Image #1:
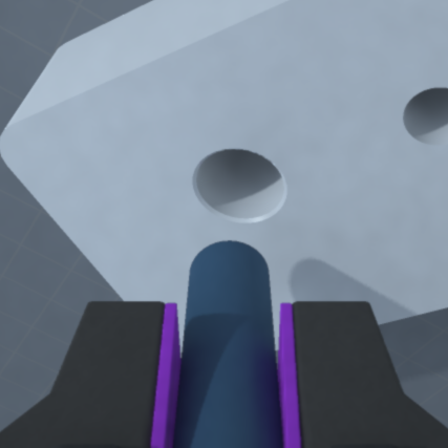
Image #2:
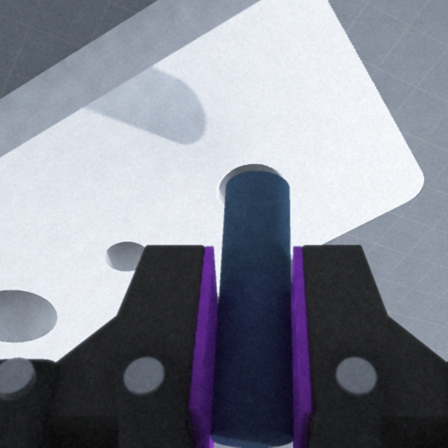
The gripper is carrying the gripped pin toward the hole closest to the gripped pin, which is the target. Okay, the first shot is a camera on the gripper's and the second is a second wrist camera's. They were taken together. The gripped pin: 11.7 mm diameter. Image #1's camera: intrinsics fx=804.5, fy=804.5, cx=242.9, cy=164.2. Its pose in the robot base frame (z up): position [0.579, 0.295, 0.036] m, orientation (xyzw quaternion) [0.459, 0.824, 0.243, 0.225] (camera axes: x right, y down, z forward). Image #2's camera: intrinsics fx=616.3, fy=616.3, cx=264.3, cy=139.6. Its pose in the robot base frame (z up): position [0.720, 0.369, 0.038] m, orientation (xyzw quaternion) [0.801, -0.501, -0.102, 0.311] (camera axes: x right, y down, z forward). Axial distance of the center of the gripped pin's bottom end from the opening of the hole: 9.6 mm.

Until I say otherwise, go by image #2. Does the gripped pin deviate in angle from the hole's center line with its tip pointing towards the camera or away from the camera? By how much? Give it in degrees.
Towards, 14°
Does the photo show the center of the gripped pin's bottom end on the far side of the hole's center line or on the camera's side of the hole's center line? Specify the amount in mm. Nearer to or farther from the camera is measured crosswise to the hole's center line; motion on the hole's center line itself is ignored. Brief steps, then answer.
Image #2: tip at [257, 189], hole at [251, 190]
Image #1: tip at [229, 275], hole at [239, 187]
Let g be the gap along the axis, d the offset away from image #2's camera, and s the offset to the right in image #2
s ≈ 1.3 mm
In image #2 it looks 0.0 mm out along the axis: 0.68 g + 0.74 d - 0.01 s = 0.0
In image #1 it looks 12.9 mm out along the axis: 0.65 g - 0.72 d + 0.24 s = 12.9
Solving: g = 9.6 mm, d = -8.8 mm
So: Camera's side, 8.8 mm
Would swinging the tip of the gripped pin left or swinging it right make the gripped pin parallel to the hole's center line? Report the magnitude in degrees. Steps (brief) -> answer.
Tip at [257, 189]
30 mm back along its center line: [253, 355]
If it were straight, that would be at [287, 328]
The difference has a component of 38.9 px left
At about 6.82 px/mm, that's 38.9 / 6.82 = 5.7 mm
Its tail end leans asin(5.7 / 30) = 11° that way, so its tip points right
So: Left, 11°
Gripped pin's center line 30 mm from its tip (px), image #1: [228, 415]
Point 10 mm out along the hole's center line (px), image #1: [228, 232]
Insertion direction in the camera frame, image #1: [0.15, -0.61, 0.78]
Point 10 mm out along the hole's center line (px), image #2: [258, 225]
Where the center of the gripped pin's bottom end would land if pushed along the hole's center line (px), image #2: [250, 156]
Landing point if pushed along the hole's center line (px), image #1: [239, 231]
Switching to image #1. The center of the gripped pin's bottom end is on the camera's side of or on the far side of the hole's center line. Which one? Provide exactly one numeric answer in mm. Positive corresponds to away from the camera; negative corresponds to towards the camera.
+8.8
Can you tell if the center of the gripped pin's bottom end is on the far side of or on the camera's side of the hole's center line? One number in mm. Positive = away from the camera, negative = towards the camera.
+8.8
